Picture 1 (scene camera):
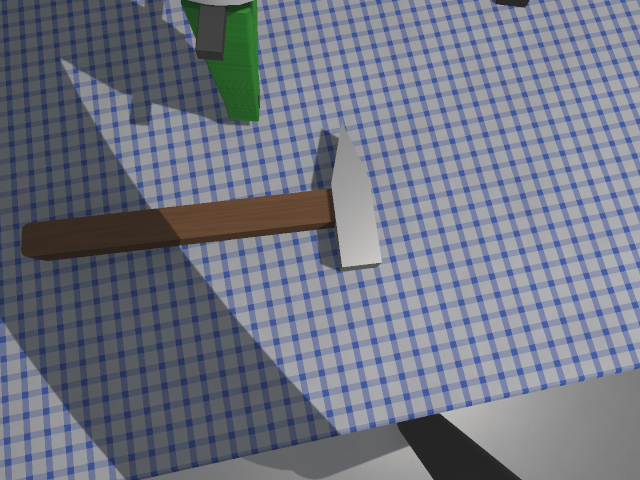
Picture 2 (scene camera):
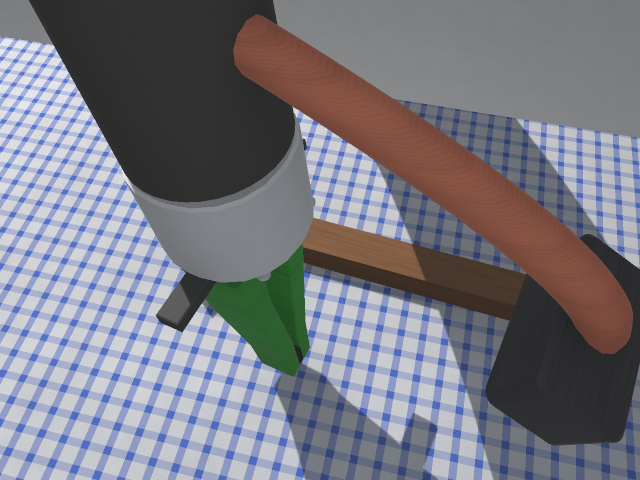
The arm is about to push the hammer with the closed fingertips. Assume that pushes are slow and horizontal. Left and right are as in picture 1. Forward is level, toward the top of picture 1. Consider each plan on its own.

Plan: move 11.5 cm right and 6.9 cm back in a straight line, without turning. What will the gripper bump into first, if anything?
The hammer

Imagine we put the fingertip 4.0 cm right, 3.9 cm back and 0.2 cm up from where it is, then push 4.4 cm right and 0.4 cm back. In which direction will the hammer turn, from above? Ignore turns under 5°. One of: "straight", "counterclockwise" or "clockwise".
clockwise

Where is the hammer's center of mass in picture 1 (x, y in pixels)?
(331, 211)

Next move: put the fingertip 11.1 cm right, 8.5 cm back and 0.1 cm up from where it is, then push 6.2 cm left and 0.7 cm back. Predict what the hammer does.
It slides, and turns clockwise by about 35° (seen from above).

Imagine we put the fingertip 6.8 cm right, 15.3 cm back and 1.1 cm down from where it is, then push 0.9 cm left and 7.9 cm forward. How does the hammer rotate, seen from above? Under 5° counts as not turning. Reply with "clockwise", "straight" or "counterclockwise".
straight
